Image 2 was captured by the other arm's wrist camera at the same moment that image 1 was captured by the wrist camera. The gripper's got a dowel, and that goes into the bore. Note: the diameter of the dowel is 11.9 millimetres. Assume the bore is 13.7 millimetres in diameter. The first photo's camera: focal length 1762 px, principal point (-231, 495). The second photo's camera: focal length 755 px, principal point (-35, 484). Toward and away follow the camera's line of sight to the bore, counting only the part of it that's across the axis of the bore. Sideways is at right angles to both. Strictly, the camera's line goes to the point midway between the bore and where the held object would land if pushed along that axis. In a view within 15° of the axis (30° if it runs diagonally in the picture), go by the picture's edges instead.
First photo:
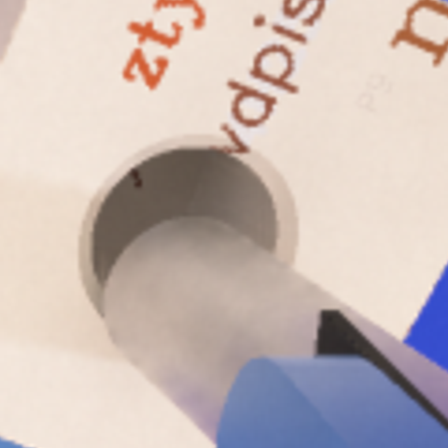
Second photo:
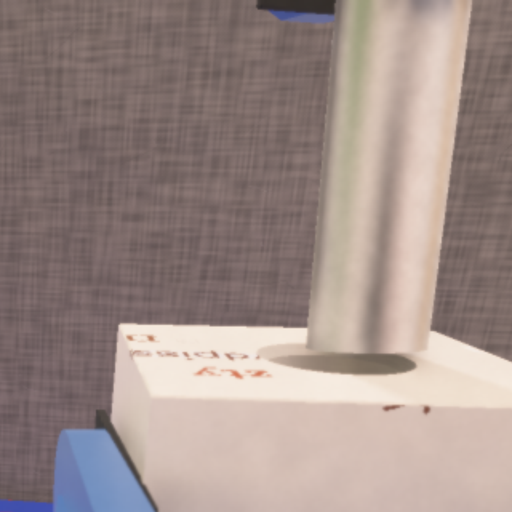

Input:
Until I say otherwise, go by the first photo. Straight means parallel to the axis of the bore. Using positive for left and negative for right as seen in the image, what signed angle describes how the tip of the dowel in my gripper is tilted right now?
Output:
7°

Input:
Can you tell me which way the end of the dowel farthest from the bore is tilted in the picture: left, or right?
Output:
Right

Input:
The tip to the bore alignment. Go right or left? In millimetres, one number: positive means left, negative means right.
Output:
-0.3

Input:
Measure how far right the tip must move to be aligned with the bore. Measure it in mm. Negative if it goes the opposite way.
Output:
0.3

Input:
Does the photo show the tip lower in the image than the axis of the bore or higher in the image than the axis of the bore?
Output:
Lower
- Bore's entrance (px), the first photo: (188, 244)
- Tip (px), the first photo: (182, 296)
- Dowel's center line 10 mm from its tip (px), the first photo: (236, 340)
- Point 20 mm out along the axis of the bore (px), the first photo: (268, 333)
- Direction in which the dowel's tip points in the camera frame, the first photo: [-0.16, -0.40, 0.90]
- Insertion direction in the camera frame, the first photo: [-0.03, -0.40, 0.91]
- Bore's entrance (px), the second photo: (333, 357)
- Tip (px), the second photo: (364, 348)
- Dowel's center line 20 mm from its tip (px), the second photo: (385, 152)
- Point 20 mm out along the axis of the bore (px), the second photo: (370, 159)
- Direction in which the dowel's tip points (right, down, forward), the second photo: [0.03, 0.97, 0.26]
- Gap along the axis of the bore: 0.9 mm
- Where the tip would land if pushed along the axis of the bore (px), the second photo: (363, 356)
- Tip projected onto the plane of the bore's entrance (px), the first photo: (178, 292)

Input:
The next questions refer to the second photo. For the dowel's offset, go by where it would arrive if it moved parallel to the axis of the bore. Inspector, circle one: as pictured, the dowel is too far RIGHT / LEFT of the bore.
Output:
Right
